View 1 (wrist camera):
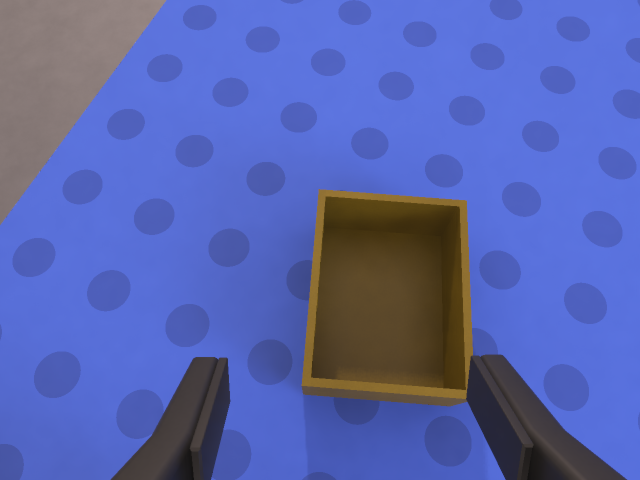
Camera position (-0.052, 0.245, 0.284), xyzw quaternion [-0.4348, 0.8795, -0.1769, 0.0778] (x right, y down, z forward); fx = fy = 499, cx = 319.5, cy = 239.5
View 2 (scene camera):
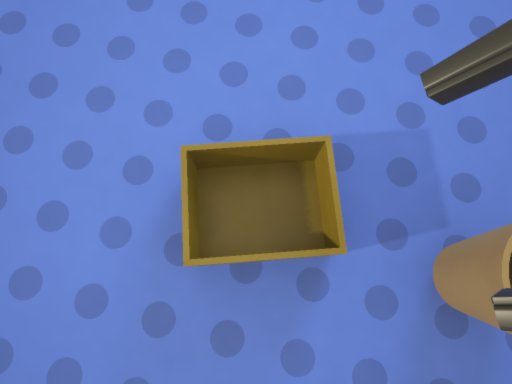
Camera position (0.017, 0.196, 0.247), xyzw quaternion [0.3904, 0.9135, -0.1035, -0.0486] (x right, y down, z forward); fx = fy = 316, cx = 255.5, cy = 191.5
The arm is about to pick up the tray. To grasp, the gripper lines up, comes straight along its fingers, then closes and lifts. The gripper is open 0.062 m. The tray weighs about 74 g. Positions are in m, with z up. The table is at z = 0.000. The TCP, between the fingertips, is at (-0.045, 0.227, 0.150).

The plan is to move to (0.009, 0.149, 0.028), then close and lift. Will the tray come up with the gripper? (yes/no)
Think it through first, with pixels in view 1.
Open fingertips: (326, 238) and (437, 237)
Their height above the table: 0.028 m
Way in: a finger hits the tray at (319, 266).
Answer: no

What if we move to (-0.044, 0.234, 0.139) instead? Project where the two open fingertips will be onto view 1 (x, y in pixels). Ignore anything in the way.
(213, 395) and (437, 392)
